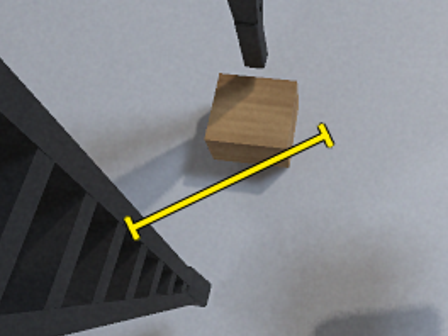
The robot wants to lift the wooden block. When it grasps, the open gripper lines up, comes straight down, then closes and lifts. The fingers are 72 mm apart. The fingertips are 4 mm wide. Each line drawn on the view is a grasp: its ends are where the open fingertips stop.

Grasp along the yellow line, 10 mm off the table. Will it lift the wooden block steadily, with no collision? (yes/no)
no
